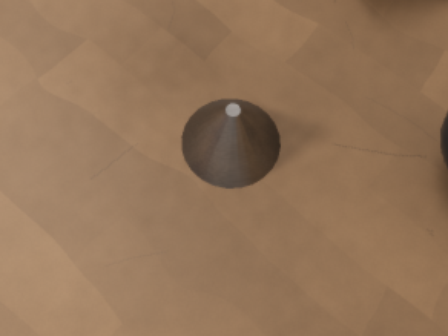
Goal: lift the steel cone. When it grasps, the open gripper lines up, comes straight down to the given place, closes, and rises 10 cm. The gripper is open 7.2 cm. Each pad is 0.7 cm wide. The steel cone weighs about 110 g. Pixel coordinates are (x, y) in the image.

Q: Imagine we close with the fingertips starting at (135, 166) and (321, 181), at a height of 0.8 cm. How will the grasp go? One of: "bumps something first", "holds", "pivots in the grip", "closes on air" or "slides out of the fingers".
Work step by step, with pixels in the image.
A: Way in: clear.
The fingers overlap it by 0.1 cm from their tips.
They meet a corner or a slope.
That's too steep for friction to hold.
Answer: slides out of the fingers
